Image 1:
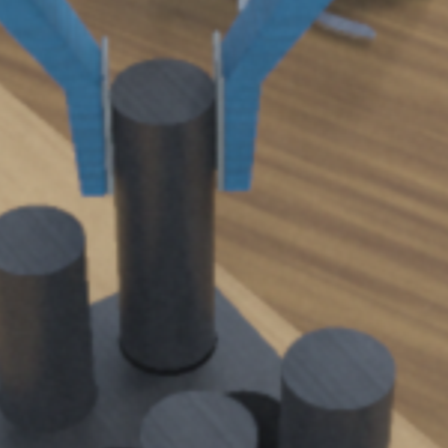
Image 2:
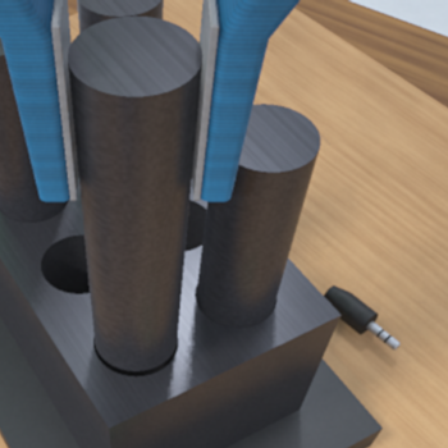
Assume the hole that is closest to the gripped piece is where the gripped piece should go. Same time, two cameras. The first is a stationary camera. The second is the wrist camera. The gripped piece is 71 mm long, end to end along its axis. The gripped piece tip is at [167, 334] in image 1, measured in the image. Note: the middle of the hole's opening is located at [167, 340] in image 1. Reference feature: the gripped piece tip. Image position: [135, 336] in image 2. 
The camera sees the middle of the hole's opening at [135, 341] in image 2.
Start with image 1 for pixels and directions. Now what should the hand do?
It's lined up and straight, so slide it straight in.
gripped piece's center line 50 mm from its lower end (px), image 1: [164, 168]
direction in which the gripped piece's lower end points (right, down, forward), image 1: [0.07, 0.75, 0.66]
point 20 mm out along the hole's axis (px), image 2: [136, 287]
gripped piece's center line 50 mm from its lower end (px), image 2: [135, 169]
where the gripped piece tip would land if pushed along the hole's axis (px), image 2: [135, 341]
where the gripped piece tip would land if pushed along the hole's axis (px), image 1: [167, 340]
